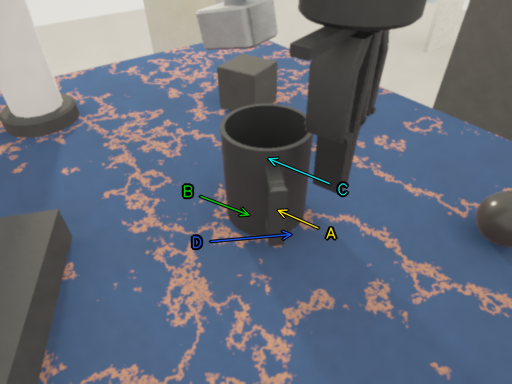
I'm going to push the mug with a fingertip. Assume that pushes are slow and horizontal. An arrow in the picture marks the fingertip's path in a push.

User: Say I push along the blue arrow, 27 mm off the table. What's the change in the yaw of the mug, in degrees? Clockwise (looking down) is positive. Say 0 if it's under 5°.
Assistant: -33
